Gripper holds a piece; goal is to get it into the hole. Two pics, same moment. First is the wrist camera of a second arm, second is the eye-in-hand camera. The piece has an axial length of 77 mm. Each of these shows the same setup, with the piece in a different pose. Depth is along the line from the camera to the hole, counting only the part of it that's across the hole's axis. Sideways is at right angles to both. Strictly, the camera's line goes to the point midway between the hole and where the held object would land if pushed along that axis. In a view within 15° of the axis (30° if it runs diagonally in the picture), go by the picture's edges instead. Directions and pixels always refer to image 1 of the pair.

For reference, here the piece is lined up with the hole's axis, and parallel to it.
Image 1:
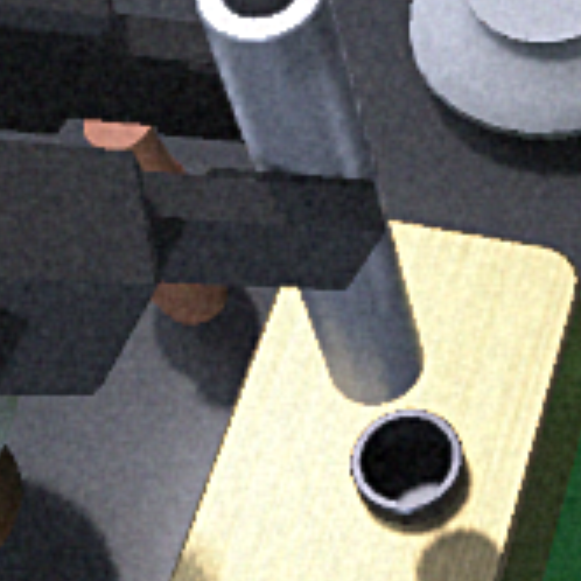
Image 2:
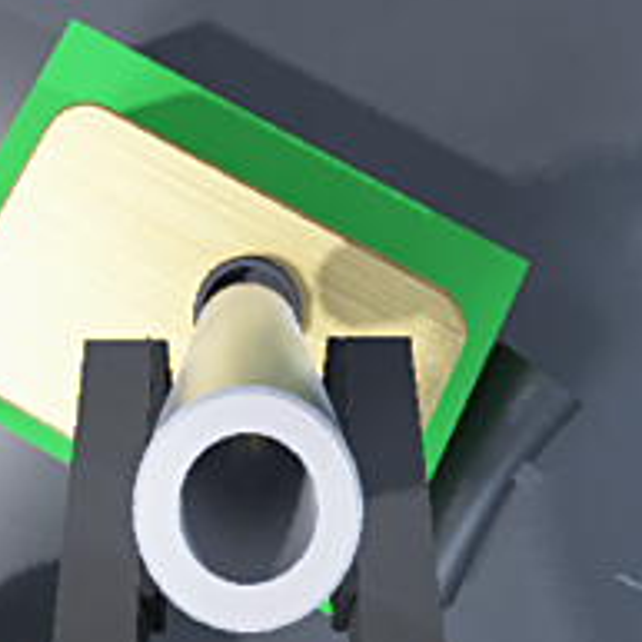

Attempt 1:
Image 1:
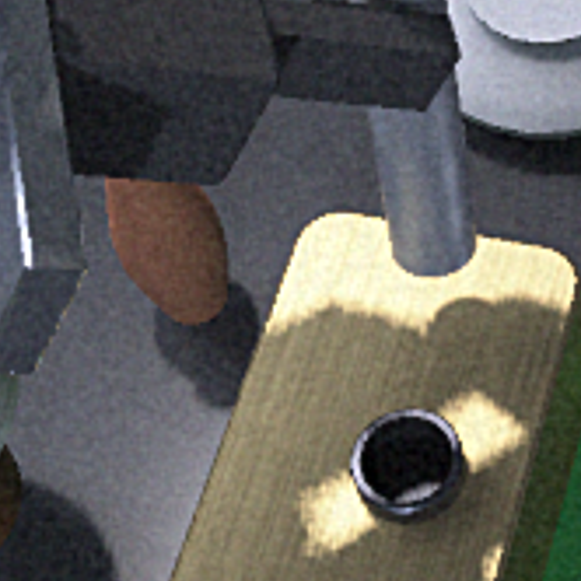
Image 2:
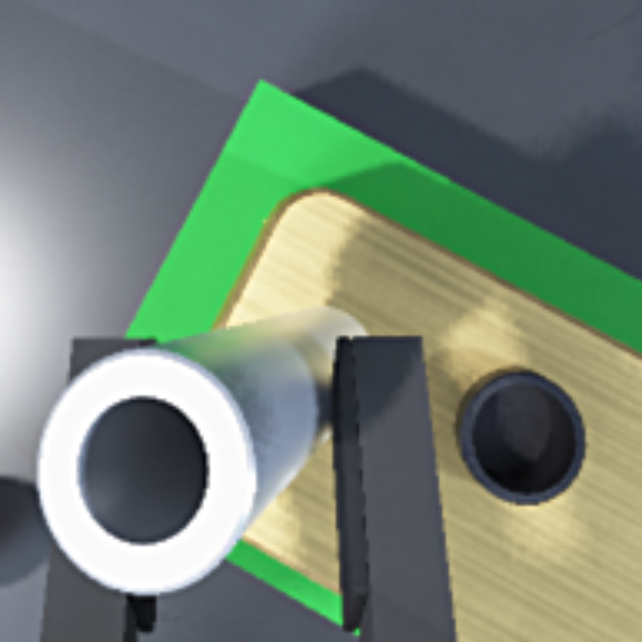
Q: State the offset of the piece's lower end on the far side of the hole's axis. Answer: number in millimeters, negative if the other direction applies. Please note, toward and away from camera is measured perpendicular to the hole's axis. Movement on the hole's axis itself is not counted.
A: 26.1

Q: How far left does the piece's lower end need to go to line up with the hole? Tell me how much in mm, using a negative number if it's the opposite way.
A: 11.6

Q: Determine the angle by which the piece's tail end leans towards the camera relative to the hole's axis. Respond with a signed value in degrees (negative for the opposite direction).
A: -11
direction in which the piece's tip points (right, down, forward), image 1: [0.01, 0.70, 0.72]

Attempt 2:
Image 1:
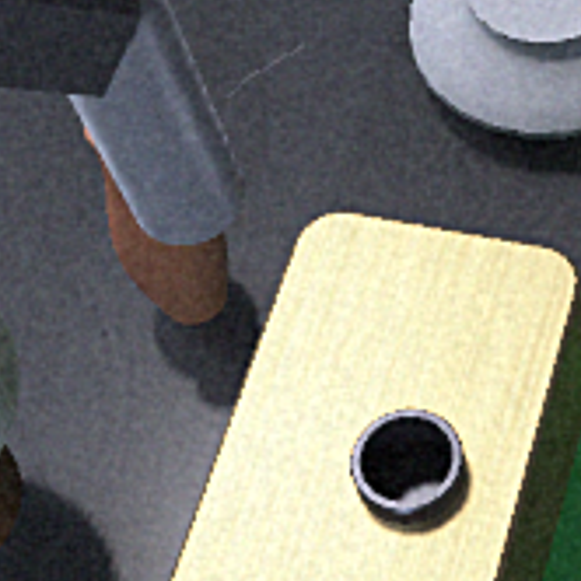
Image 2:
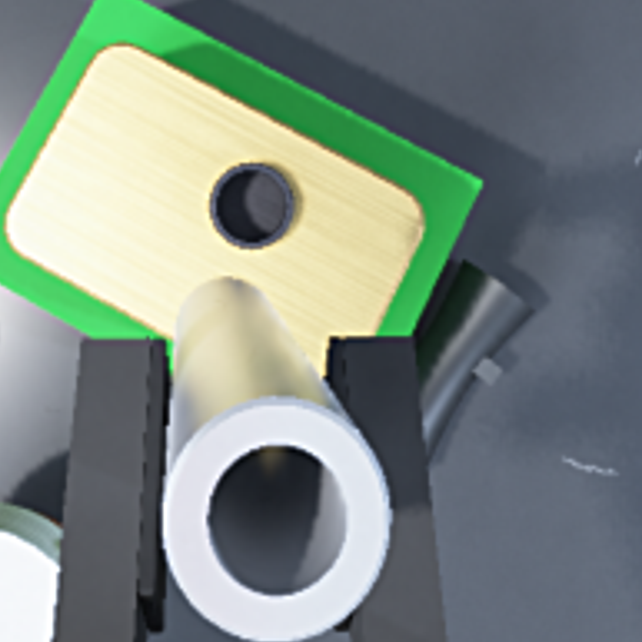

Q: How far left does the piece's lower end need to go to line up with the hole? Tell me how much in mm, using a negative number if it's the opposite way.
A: -13.9

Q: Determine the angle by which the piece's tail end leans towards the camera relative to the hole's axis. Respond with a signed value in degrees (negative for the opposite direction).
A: 3
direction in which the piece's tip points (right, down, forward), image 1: [0.02, 0.49, 0.87]
